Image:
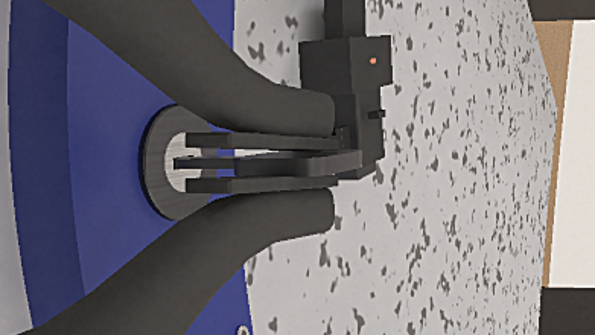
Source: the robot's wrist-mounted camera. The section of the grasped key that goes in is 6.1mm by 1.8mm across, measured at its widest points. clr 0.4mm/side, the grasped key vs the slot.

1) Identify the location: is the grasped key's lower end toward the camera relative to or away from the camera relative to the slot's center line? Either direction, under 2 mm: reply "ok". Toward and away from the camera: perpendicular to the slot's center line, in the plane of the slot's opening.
toward
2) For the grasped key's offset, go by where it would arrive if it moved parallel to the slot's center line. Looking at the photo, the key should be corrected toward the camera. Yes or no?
No
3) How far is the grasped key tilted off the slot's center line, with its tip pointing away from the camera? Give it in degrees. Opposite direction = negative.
0
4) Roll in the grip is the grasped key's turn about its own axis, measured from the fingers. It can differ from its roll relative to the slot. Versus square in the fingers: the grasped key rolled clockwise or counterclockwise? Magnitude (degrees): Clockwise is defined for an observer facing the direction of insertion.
counterclockwise, 5 degrees
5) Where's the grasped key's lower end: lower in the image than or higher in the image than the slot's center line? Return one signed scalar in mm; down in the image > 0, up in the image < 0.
0.0
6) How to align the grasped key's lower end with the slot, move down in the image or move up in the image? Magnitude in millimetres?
0.0 mm
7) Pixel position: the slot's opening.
(183, 162)
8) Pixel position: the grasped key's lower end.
(177, 162)
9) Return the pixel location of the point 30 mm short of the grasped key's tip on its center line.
(302, 162)
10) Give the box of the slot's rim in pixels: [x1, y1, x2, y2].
[172, 154, 194, 170]
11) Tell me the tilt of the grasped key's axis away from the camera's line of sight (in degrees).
46 degrees
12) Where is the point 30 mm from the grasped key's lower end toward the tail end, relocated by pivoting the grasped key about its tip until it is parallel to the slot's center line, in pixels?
(302, 162)
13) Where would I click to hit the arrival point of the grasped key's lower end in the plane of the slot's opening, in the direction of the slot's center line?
(148, 162)
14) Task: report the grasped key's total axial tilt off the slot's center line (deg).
0 degrees
